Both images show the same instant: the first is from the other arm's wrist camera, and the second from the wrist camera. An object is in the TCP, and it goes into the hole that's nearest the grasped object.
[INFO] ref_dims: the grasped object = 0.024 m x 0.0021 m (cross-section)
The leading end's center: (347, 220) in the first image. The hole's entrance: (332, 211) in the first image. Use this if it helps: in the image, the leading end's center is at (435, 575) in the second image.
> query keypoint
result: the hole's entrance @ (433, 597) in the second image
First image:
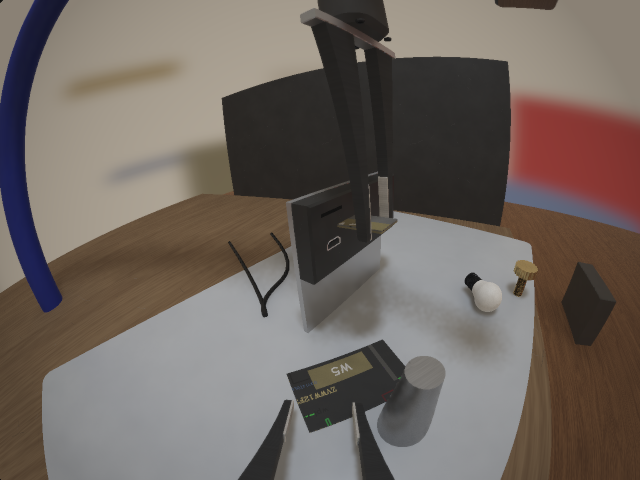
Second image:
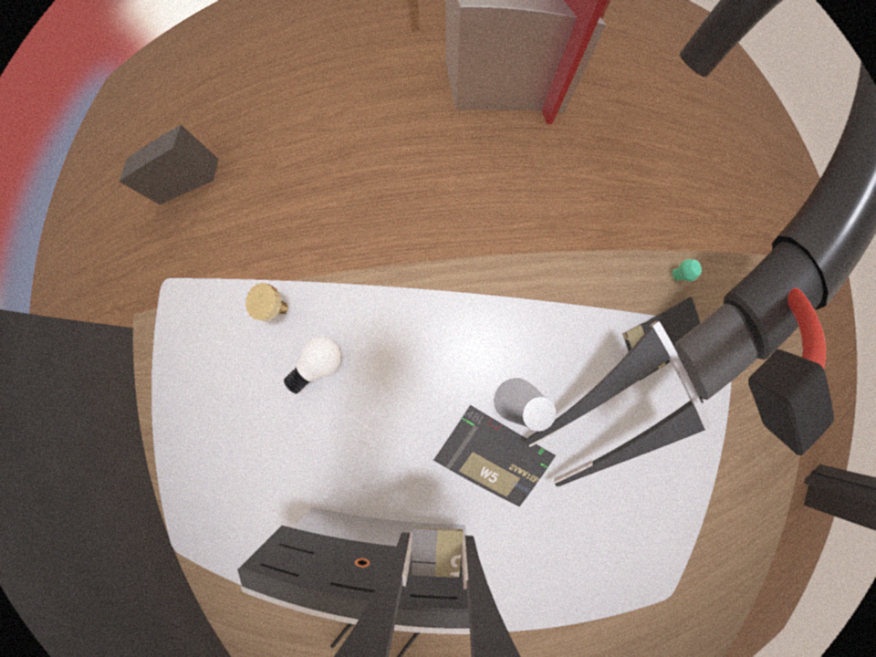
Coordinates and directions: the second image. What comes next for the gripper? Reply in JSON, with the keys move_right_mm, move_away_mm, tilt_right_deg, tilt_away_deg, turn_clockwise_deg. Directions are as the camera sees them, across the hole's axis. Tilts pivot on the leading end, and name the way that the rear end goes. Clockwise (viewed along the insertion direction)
{"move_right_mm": 0.1, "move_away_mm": -4.3, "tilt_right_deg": 1, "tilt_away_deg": 4, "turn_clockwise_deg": -1}
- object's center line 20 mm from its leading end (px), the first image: (373, 223)
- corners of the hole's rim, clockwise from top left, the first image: (320, 214), (341, 205), (342, 208), (321, 218)
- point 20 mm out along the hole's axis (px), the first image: (356, 215)
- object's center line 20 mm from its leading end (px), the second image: (436, 547)
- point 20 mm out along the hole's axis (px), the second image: (435, 570)
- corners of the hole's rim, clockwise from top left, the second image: (410, 594), (457, 596), (457, 599), (410, 597)
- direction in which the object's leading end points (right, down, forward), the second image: [-0.04, 1.00, -0.02]
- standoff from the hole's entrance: 13.0 mm
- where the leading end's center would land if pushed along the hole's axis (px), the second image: (434, 592)
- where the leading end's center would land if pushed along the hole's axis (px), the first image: (332, 216)

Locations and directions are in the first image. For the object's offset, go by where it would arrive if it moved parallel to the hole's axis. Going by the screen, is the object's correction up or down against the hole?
The correction is up on the screen.

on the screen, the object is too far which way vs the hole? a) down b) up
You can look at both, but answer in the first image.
a
